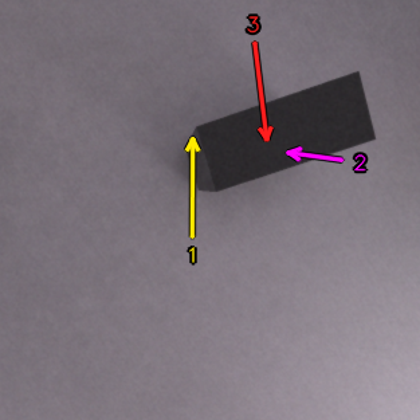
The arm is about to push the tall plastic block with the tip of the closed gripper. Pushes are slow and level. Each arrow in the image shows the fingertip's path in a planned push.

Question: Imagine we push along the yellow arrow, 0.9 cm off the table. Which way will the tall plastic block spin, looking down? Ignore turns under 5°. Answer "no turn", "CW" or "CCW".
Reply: CW
